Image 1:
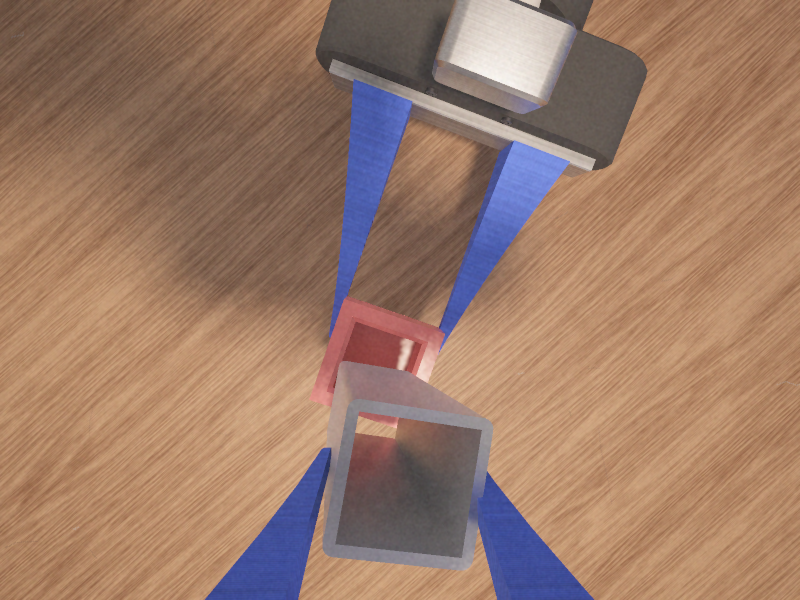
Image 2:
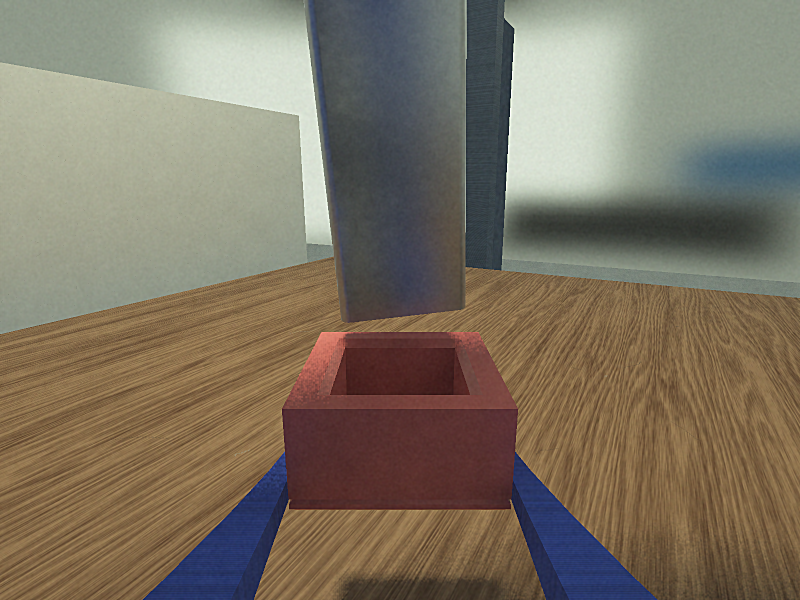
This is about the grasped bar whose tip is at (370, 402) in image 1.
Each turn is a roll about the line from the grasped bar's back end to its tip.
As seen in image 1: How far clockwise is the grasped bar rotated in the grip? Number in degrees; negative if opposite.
11
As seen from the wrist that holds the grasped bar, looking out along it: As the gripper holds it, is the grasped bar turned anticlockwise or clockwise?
Clockwise
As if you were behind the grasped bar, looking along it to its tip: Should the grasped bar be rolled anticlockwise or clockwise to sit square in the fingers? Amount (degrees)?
Anticlockwise, 11 deg
